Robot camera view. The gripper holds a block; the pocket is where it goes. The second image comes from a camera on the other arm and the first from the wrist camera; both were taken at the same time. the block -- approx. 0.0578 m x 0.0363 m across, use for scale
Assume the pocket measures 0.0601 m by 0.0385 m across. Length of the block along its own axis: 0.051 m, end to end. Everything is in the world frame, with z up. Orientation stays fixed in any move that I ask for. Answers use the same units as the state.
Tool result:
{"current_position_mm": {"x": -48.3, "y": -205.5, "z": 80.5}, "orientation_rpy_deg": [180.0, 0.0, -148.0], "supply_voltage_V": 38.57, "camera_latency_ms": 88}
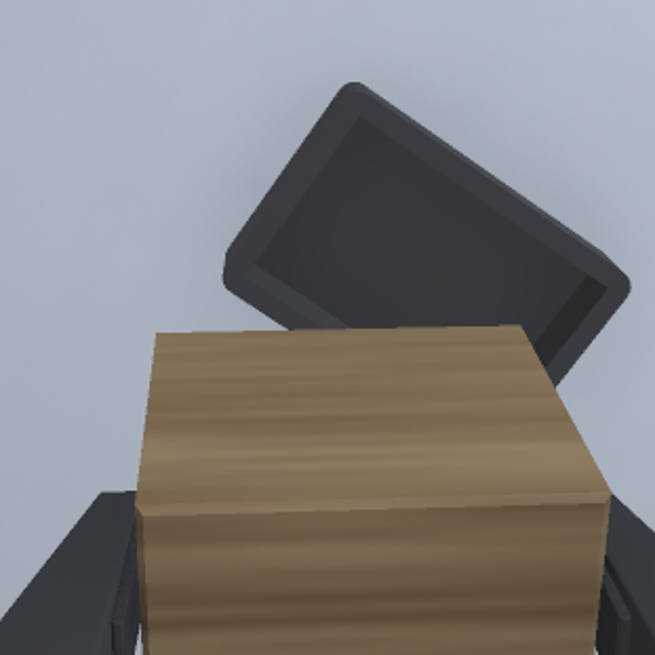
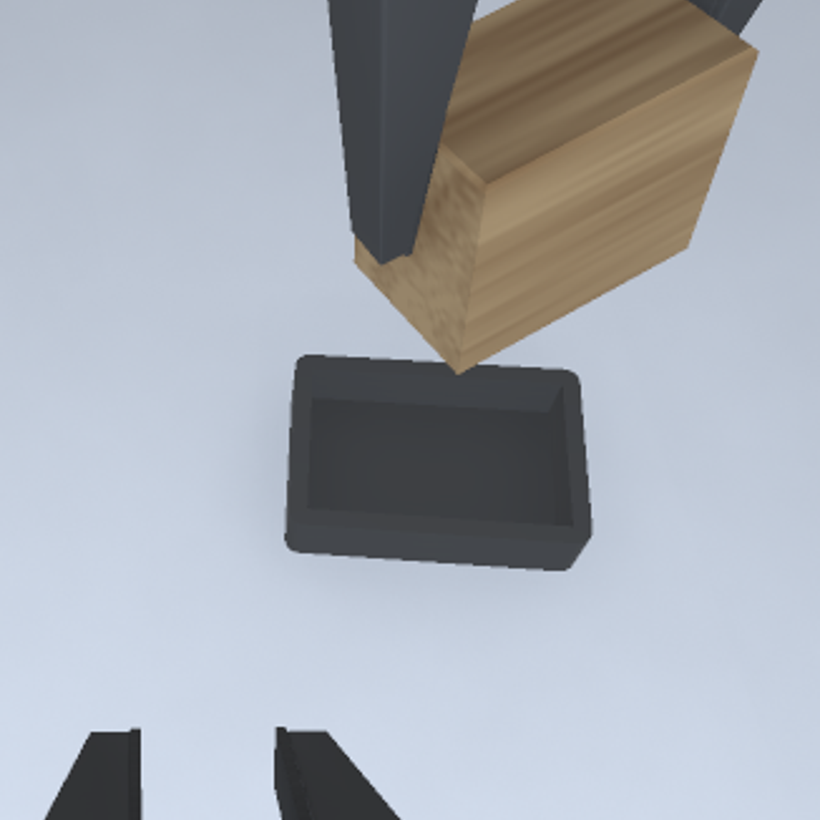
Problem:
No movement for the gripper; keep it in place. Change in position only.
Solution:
{"x": 0.0, "y": 0.0, "z": 0.0}

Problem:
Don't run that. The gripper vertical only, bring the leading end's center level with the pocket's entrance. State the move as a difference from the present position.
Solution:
{"x": 0.0, "y": 0.0, "z": -43.8}
